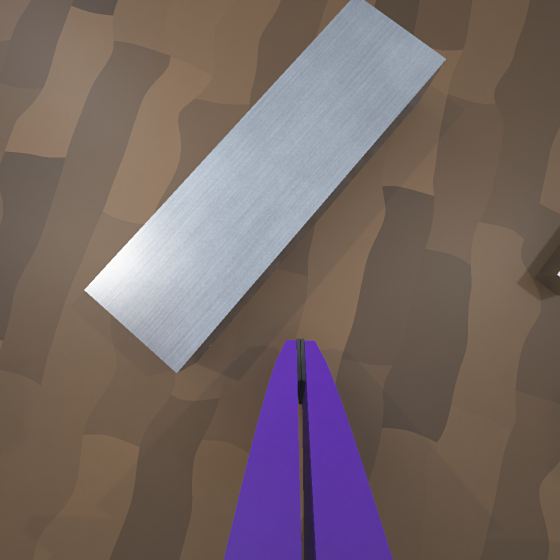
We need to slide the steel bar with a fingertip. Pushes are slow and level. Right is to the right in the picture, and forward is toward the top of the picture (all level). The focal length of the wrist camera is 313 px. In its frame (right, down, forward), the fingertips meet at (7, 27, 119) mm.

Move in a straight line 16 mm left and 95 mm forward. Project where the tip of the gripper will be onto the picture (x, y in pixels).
(259, 119)

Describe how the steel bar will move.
It slides, and turns clockwise by about 20° (seen from above).
